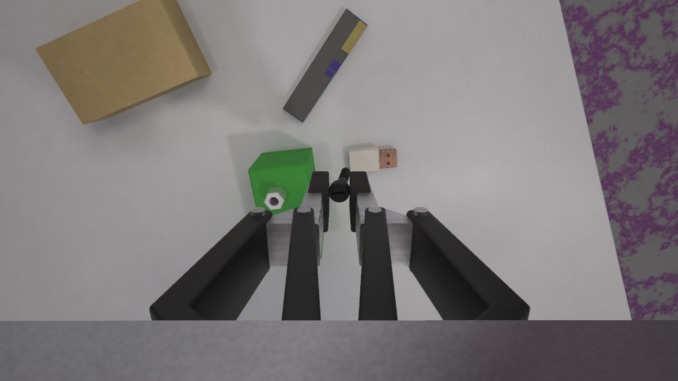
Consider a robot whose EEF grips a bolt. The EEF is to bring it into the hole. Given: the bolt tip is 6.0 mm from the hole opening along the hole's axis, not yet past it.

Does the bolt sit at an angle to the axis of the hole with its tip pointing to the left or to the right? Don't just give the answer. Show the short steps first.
Tip at (345, 171)
30 mm back along its center line: (339, 192)
If it were straight, that would be at (347, 192)
The difference has a component of 7.7 px to the left
At about 2.22 px/mm, that's 7.7 / 2.22 = 3.5 mm
Its tail end leans asin(3.5 / 30) = 7° that way, so its tip points to the right
Answer: Right
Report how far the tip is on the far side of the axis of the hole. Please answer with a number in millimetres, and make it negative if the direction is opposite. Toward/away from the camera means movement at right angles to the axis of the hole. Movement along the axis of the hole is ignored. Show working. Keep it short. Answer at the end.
Tip at (345, 171), hole at (273, 201)
Gap along the axis ≈ 6.0 mm
Pushed straight in, it lands at (345, 168)
Its miss has a component of 48.6 px nearer to the camera
Scale that way ≈ 1.69 px/mm
Offset = 48.6 / 1.69 = 28.8 mm
Answer: -28.8
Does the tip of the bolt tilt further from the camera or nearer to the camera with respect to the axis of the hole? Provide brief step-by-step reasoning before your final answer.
If it were straight, the bolt would be seen about 18° from end-on
It's seen about 19° from end-on
Its tail end leans 19 - 18 = 1° further from the camera, so its tip points nearer to the camera
Answer: Nearer
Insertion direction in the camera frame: [0.00, -0.35, 0.94]
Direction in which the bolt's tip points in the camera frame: [0.12, -0.36, 0.93]
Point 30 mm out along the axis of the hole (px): (263, 225)
